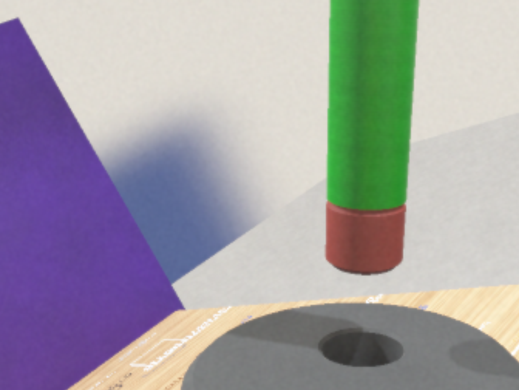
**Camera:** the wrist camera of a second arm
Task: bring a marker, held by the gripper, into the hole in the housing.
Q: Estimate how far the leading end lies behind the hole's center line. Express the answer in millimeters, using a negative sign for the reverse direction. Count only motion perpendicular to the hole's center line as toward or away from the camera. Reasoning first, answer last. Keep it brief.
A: Leading end at (363, 263), hole at (362, 346)
Gap along the axis ≈ 13.1 mm
Pushed straight in, it lands at (362, 339)
Its miss has a component of 6.5 px away from the viewer
Scale that way ≈ 2.72 px/mm
Offset = 6.5 / 2.72 = 2.4 mm
Final answer: 2.4

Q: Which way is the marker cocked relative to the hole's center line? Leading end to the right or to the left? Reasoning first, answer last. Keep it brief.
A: Leading end at (363, 263)
30 mm back along its center line: (371, 59)
If it were straight, that would be at (365, 59)
The difference has a component of 6.1 px to the right
At about 7.22 px/mm, that's 6.1 / 7.22 = 0.8 mm
Its rear end leans asin(0.8 / 30) = 2° that way, so its leading end points to the left
Final answer: Left

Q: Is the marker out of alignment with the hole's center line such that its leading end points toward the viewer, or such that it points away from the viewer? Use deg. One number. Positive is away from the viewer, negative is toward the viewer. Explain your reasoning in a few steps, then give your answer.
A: If it were straight, the marker would be seen about 71° from end-on
It's seen about 69° from end-on
Its rear end leans 71 - 69 = 2° toward the viewer, so its leading end points away from the viewer
Final answer: 2

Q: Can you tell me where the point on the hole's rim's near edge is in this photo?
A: (362, 365)

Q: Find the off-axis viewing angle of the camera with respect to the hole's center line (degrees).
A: 64 degrees

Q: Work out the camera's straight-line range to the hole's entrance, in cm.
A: 11.5 cm

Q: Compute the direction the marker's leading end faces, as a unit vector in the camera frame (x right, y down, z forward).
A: [-0.02, 0.91, 0.41]

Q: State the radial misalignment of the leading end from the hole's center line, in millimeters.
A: 2.4 mm
